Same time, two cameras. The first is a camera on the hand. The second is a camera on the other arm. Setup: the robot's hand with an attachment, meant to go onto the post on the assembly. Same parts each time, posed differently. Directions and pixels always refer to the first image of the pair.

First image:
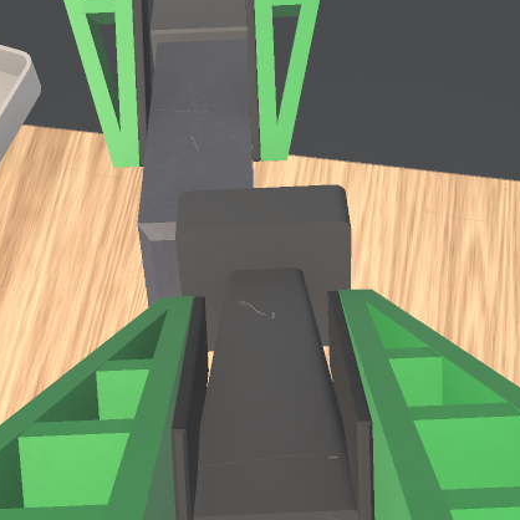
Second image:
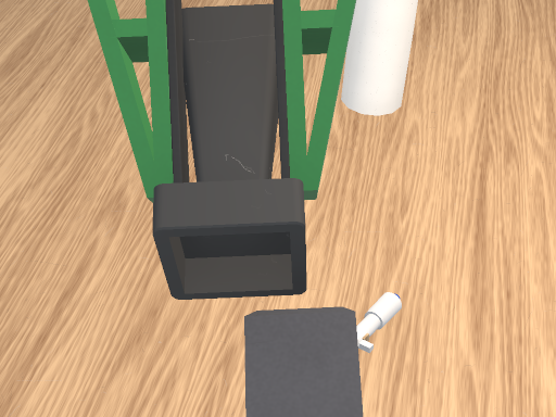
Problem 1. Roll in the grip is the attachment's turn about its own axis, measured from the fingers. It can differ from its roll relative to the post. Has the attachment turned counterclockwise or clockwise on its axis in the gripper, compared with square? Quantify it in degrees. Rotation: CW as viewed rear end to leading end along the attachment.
0°
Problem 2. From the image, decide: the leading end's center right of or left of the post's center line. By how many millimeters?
Right, 10.2 mm
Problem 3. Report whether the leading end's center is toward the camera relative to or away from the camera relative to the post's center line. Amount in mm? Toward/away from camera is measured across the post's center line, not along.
Toward, 11.1 mm
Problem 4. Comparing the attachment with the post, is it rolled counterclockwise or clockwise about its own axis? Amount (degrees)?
0°
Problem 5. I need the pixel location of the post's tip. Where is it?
[199, 272]
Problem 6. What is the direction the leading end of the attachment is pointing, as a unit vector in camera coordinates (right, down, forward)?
[-0.03, -0.58, 0.81]

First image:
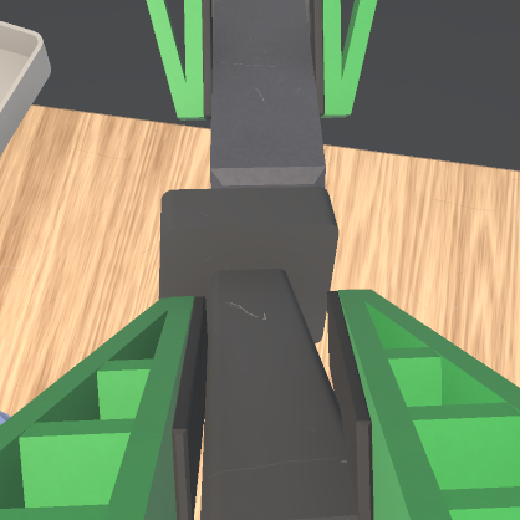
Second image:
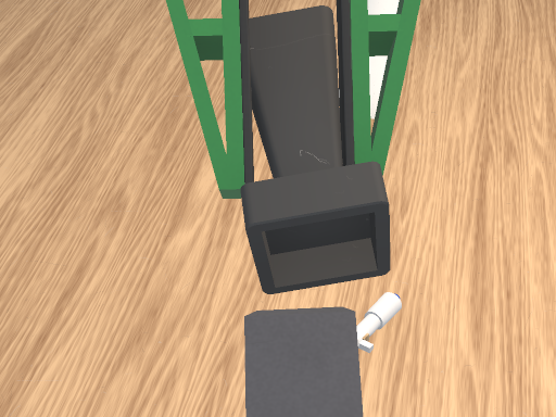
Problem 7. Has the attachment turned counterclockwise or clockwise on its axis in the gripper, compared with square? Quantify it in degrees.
Clockwise, 6°
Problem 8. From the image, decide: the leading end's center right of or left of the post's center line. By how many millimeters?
Left, 4.4 mm
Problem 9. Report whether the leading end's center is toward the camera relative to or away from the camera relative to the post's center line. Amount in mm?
Toward, 4.7 mm
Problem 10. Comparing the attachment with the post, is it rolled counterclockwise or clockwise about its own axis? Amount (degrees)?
Clockwise, 4°
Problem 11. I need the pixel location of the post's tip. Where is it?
[268, 220]
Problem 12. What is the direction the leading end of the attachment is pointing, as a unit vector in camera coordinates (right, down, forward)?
[-0.13, -0.60, 0.79]

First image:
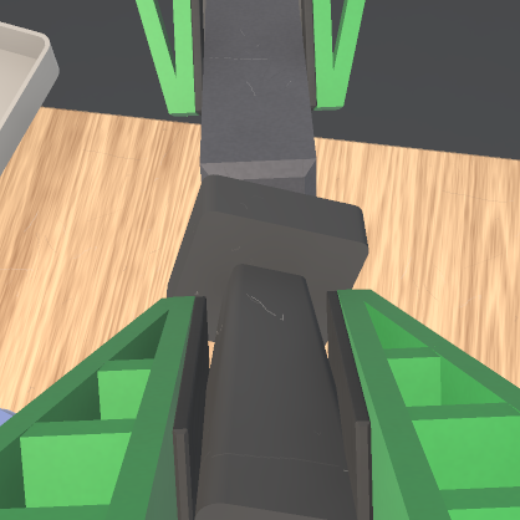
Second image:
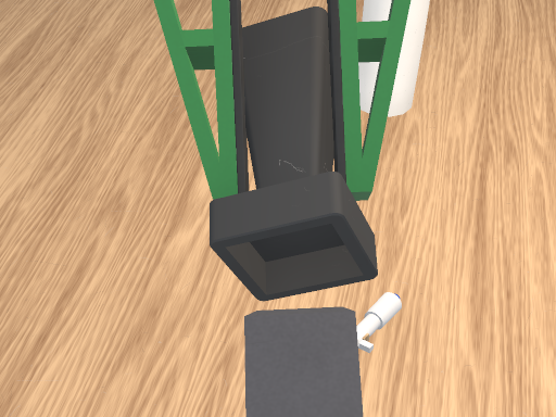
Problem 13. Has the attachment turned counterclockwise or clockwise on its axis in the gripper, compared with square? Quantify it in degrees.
Clockwise, 19°
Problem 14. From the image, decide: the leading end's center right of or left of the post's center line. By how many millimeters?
Right, 0.1 mm
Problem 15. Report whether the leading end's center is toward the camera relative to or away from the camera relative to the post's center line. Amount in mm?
Toward, 2.6 mm
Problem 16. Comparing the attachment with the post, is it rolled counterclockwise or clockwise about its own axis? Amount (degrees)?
Clockwise, 19°
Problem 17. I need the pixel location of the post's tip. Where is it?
[260, 214]
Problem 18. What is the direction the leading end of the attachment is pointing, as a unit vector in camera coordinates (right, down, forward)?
[-0.03, -0.58, 0.81]

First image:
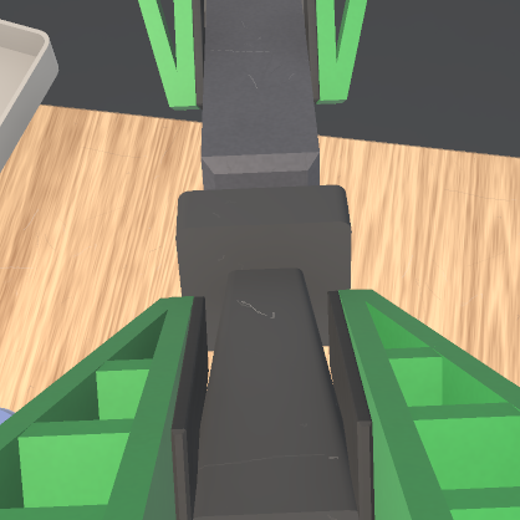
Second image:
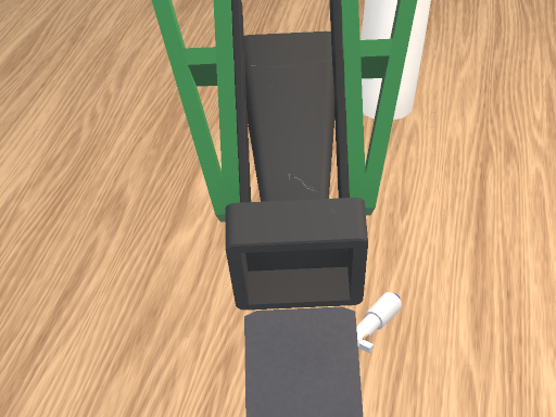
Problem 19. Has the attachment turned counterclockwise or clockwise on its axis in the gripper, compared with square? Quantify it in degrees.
0°
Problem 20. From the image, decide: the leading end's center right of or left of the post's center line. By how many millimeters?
0.0 mm
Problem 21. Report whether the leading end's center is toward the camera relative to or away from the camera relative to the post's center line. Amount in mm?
0.0 mm
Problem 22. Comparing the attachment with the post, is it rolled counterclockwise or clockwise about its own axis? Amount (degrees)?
0°
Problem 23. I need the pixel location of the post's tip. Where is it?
[262, 208]
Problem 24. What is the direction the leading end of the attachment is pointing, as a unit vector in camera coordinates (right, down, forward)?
[-0.03, -0.58, 0.81]
